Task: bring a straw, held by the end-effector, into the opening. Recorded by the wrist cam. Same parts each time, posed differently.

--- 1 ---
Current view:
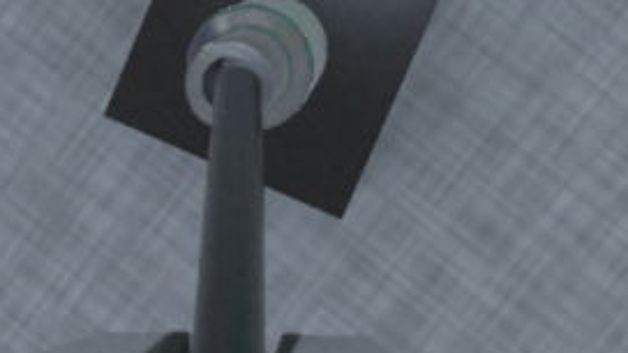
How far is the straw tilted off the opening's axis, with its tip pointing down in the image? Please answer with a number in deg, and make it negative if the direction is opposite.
-9
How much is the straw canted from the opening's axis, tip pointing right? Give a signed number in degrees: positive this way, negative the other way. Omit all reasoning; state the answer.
-5
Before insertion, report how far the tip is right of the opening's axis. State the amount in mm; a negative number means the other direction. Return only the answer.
3
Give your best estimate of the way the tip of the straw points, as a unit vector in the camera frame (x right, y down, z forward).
[0.00, -0.27, 0.96]

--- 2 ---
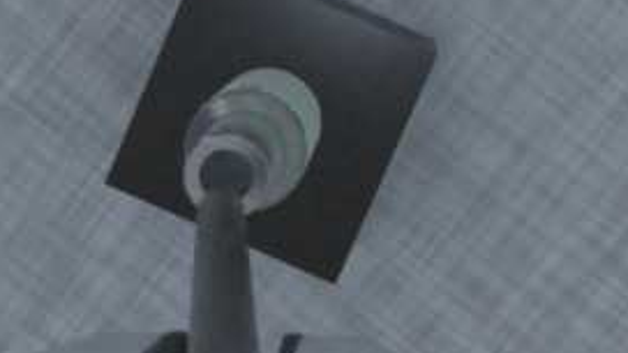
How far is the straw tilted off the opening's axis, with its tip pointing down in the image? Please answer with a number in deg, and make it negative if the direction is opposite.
0
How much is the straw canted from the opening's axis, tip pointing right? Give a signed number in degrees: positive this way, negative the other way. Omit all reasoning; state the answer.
-6
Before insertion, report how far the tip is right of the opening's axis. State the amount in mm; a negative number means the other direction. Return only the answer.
1
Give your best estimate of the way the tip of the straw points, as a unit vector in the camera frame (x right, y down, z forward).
[-0.03, -0.11, 0.99]

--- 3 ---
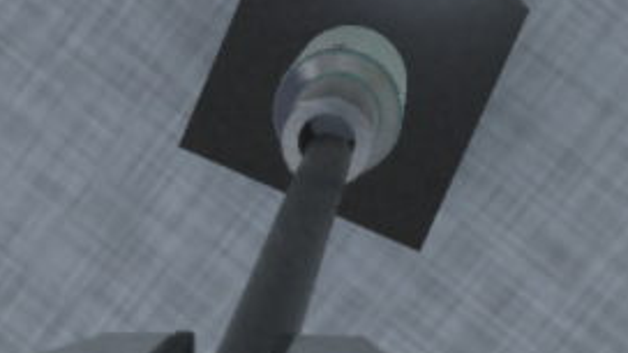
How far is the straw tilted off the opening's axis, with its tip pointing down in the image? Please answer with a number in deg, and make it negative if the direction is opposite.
-2
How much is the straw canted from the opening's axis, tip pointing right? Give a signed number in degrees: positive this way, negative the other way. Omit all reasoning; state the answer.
1
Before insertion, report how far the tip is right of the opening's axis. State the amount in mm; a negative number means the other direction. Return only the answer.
1
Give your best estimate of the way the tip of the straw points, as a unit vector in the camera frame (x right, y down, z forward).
[0.11, -0.18, 0.98]

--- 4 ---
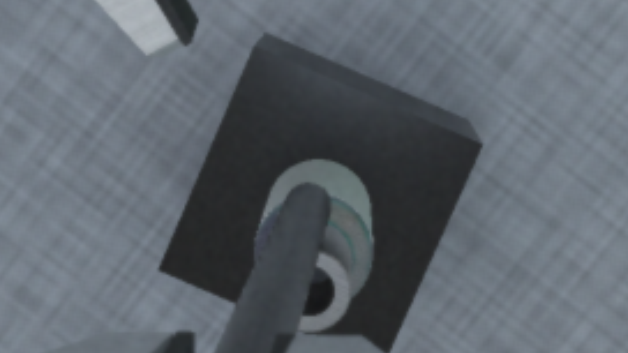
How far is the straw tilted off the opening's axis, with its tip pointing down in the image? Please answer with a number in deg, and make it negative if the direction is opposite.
0
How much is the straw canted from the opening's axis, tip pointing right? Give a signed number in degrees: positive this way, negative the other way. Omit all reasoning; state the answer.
2
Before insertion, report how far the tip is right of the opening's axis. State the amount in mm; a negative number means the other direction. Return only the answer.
1
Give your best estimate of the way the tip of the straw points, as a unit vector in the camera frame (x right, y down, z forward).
[0.09, -0.11, 0.99]
